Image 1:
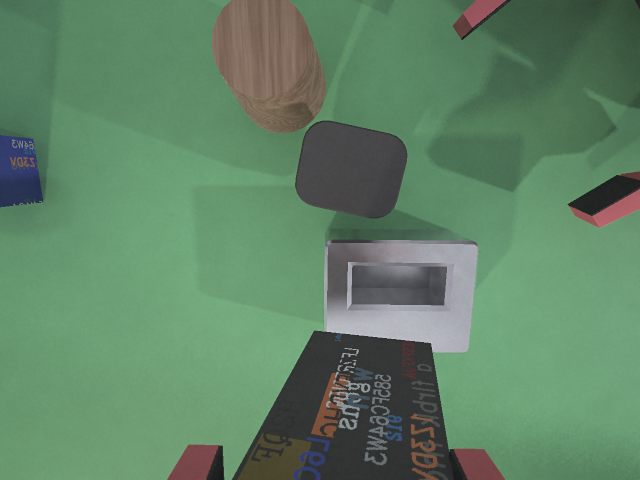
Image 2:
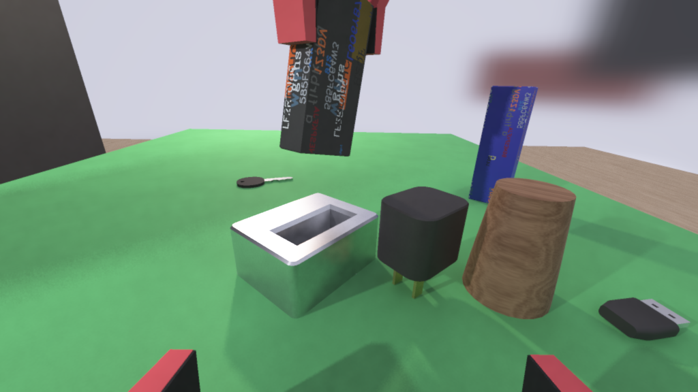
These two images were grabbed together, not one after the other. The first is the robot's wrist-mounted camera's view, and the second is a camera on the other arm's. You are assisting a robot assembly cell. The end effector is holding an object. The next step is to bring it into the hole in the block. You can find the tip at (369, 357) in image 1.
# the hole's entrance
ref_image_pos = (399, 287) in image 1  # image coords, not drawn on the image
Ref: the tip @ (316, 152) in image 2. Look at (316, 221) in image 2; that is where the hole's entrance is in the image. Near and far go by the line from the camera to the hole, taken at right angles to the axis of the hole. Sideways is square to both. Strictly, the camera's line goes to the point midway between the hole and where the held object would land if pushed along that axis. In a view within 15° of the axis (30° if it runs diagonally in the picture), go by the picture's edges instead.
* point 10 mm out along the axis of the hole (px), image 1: (405, 295)
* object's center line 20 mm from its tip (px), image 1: (363, 392)
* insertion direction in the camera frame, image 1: [0.01, -0.19, 0.98]
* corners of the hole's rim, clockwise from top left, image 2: (274, 230), (330, 205), (352, 214), (297, 242)
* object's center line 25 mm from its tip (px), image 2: (323, 106)
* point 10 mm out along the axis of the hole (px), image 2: (315, 204)
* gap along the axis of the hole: 31.6 mm
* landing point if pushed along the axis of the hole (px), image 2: (317, 204)
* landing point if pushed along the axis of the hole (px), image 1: (360, 319)

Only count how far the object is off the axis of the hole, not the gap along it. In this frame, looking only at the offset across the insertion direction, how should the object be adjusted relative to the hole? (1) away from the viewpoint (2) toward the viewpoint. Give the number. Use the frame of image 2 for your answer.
2

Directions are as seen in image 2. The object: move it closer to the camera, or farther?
Closer

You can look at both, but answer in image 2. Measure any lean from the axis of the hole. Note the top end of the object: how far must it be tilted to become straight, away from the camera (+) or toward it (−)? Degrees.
-9°

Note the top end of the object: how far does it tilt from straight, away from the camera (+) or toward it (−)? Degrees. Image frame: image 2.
9°
